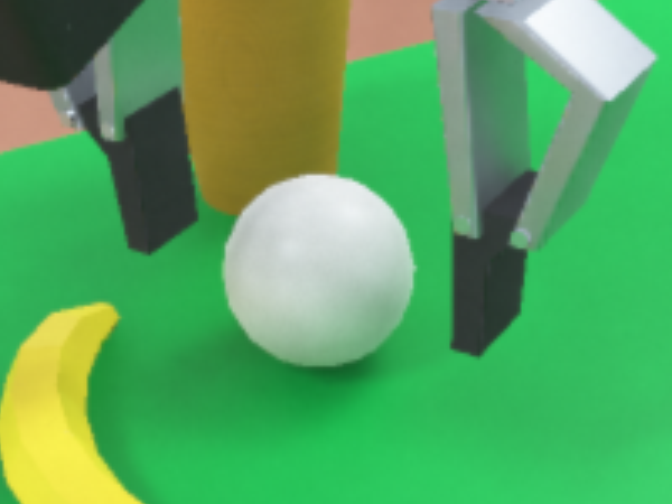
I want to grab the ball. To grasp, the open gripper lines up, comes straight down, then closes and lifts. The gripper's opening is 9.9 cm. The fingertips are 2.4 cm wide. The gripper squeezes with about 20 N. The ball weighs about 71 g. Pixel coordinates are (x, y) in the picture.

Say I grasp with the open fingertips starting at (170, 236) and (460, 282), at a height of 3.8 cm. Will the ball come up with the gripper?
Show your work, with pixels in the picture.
Way in: clear.
The fingers overlap it by 2.3 cm from their tips.
Width at the pads: 5.8 cm
Once gripped, the pads press on it about 10° from head-on.
Weight: about 71 g
Center of mass: (318, 271), 0.5 cm horizontally from the middle of where it's gripped
The pads can hold that.
Answer: Yes
